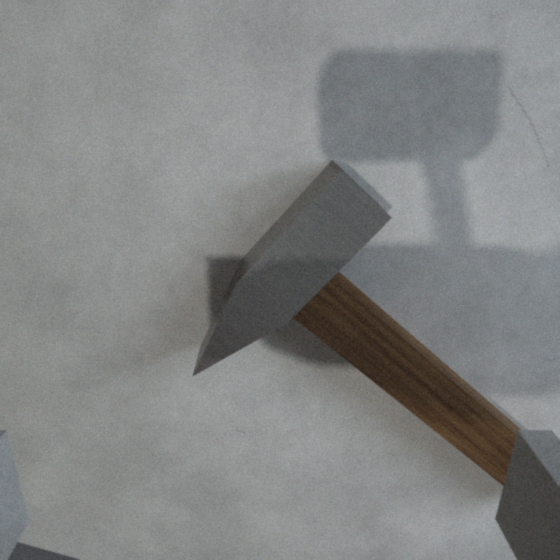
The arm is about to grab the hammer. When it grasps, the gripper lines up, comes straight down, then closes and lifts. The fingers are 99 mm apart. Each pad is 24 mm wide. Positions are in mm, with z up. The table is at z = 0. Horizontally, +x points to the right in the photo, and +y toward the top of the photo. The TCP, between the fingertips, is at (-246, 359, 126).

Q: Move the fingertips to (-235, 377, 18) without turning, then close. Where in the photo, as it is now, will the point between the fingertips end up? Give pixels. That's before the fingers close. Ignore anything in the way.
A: (295, 236)

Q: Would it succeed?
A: Yes.

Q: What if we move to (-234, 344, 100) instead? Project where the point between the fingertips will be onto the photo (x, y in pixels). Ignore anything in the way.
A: (312, 442)

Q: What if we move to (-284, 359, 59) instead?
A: (155, 324)

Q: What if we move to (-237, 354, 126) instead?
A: (310, 488)

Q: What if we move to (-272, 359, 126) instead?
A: (138, 473)
